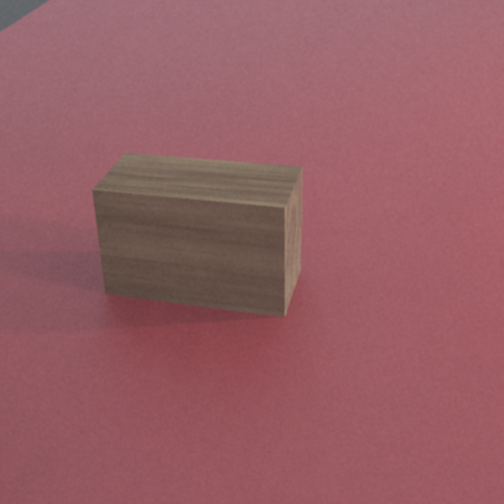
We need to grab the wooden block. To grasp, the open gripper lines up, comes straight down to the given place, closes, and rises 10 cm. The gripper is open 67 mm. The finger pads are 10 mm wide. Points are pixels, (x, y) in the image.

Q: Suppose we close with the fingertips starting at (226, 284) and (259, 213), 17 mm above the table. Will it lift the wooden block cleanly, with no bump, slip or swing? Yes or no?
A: Yes
